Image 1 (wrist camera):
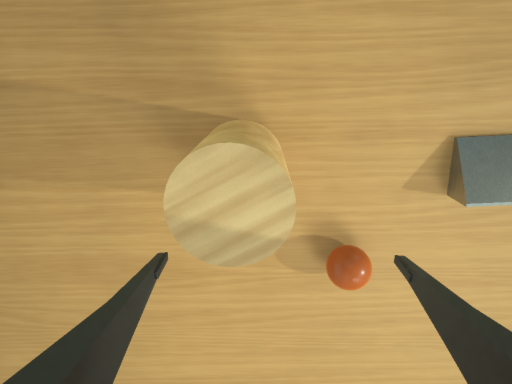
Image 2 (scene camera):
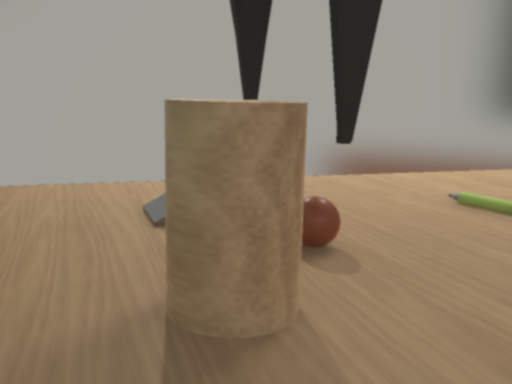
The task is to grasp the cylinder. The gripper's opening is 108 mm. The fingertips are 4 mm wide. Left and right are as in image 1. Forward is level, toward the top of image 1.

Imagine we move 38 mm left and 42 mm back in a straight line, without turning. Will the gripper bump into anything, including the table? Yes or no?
No
